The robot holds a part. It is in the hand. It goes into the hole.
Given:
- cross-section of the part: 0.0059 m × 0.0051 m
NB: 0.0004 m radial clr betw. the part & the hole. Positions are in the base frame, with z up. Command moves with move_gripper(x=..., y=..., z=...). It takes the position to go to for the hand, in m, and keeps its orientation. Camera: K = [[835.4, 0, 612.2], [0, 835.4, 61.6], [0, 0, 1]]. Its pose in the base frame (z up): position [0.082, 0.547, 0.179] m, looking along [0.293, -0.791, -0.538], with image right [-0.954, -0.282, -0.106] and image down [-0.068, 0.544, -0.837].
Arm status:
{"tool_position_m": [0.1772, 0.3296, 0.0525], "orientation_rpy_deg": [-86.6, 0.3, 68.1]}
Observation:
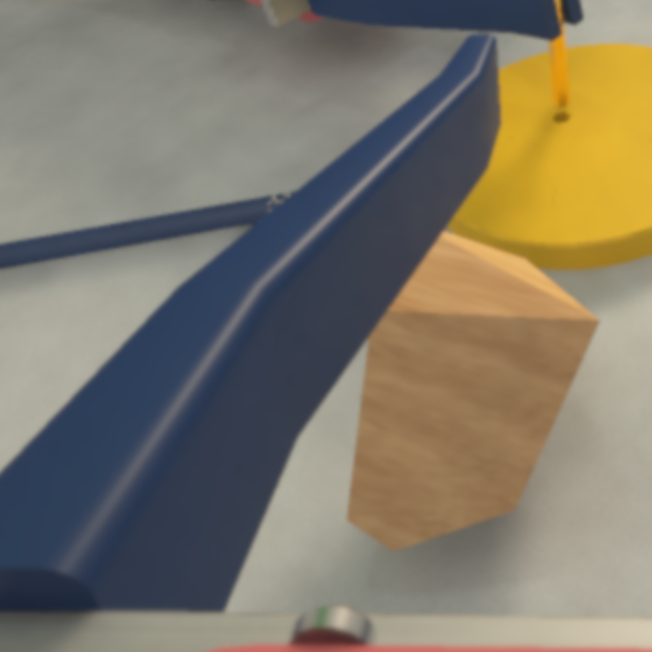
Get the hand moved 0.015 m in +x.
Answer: move_gripper(x=0.1922, y=0.3296, z=0.0525)

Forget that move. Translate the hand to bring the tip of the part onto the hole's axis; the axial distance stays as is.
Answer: move_gripper(x=0.1749, y=0.3368, z=0.0525)
